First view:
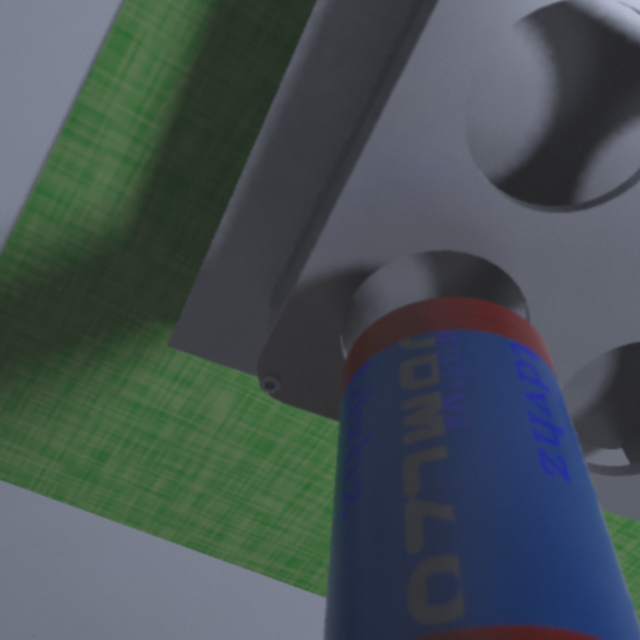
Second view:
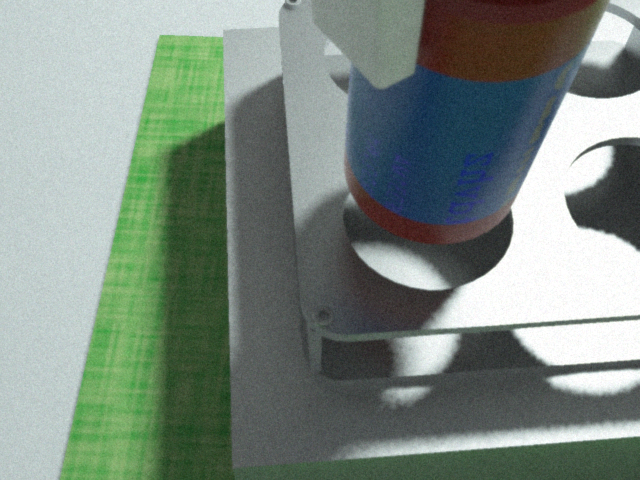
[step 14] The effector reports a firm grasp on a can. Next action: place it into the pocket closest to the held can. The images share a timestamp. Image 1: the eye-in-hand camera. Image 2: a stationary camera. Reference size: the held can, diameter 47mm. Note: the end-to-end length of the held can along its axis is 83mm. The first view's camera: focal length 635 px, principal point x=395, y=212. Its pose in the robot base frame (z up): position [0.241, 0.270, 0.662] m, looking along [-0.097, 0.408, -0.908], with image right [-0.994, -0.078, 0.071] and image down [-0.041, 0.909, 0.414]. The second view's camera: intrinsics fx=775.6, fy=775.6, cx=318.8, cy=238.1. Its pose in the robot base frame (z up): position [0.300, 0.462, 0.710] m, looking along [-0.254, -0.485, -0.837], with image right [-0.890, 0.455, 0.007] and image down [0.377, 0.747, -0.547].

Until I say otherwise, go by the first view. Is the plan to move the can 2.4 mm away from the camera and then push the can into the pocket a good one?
No. Tilt the can's tail end 4° right and 5° towards the camera, pivoting on its leading end. Then make that move, and push it straight in.
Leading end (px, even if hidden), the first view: x=446, y=373
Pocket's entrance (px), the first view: x=436, y=334
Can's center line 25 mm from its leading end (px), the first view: x=457, y=466
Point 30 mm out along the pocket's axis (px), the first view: x=454, y=417
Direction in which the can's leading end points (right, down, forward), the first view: [-0.02, -0.50, 0.87]
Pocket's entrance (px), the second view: x=428, y=214
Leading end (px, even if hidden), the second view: x=431, y=169
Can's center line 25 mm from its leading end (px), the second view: x=445, y=113
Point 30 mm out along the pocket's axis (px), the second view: x=443, y=147
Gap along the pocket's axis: 18.6 mm
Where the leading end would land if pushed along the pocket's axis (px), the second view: x=422, y=209
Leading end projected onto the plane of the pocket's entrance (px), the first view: x=435, y=326
